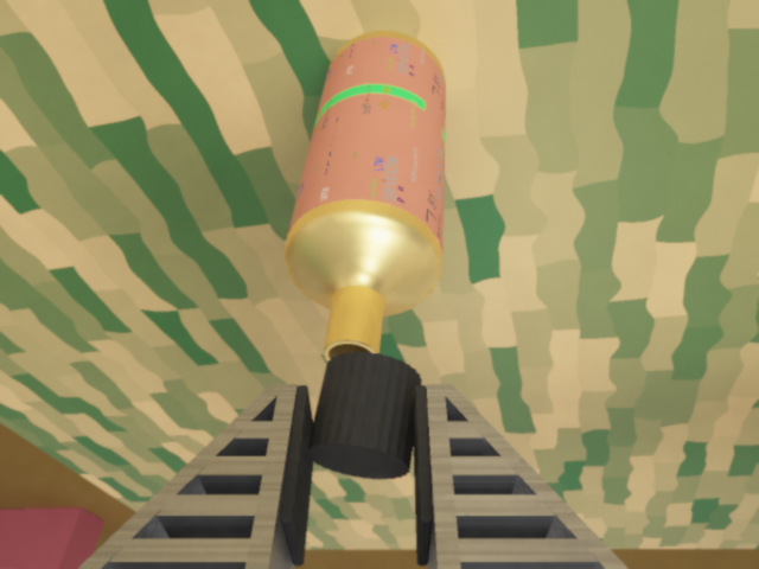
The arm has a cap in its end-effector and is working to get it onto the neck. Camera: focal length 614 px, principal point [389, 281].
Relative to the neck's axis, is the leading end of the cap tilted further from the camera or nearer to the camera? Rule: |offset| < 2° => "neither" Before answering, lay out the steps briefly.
If it were straight, the cap would be seen about 59° from end-on
It's seen about 65° from end-on
Its rear end leans 65 - 59 = 6° further from the camera, so its leading end points nearer to the camera
=> Nearer

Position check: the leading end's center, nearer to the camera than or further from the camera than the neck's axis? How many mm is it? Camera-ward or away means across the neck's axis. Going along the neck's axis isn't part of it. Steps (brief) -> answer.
Leading end at [373, 374], neck at [350, 356]
Gap along the axis ≈ 9.8 mm
Pushed straight on, it lands at [378, 334]
Its miss has a component of 25.4 px nearer to the camera
Scale that way ≈ 2.57 px/mm
Offset = 25.4 / 2.57 = 9.9 mm
=> 9.9 mm nearer

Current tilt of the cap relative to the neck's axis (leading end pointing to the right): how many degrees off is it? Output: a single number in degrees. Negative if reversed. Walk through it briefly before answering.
Leading end at [373, 374]
10 mm back along its center line: [365, 422]
If it were straight, that would be at [369, 420]
The difference has a component of 3.7 px to the left
At about 5.28 px/mm, that's 3.7 / 5.28 = 0.7 mm
Its rear end leans asin(0.7 / 10) = 4° that way, so its leading end points to the right
=> 4
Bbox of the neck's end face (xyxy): [323, 340, 378, 371]
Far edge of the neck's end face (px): [349, 370]
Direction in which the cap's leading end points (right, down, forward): [0.15, -0.82, 0.55]
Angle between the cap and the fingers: 15°
